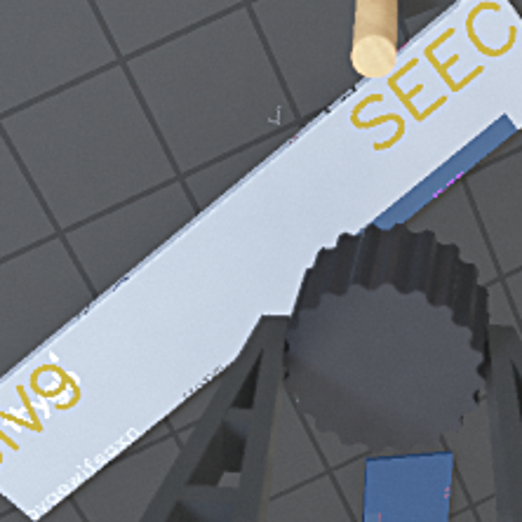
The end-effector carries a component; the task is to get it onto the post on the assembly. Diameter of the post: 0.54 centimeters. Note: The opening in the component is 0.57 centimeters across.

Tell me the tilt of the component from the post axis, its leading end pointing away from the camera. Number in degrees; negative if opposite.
-0.1

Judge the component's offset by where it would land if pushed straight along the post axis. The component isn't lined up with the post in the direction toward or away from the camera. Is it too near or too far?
Too far

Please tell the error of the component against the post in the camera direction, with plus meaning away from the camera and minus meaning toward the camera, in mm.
+32 mm

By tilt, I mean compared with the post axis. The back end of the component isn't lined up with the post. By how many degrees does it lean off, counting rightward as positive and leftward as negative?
-5.7°

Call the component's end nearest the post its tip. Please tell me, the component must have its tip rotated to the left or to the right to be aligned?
To the left.

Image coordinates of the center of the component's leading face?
(393, 306)

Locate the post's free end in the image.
(374, 57)

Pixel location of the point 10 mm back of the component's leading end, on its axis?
(385, 350)

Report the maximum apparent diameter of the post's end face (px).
45 px

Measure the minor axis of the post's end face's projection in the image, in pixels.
42 px

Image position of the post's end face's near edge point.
(374, 35)

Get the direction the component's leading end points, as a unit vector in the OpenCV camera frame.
[0.14, -0.50, 0.86]

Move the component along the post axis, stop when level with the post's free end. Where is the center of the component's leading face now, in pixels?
(394, 286)

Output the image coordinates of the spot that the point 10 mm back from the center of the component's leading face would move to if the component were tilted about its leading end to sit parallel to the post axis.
(393, 350)
